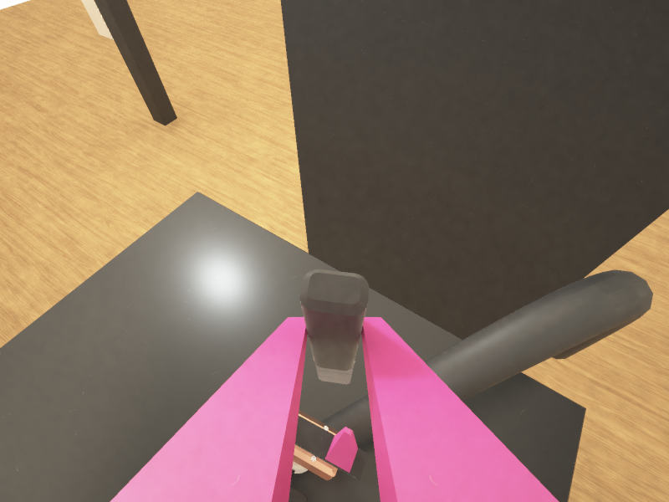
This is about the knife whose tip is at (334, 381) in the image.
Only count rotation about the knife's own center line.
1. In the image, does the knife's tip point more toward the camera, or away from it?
away
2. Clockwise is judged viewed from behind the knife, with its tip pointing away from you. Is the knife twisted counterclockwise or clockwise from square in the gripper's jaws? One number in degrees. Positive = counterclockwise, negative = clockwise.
-8
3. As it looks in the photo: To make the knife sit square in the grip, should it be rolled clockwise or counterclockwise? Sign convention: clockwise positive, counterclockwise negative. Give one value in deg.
-8
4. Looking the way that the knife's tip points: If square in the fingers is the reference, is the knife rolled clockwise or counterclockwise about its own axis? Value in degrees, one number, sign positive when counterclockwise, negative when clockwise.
-8
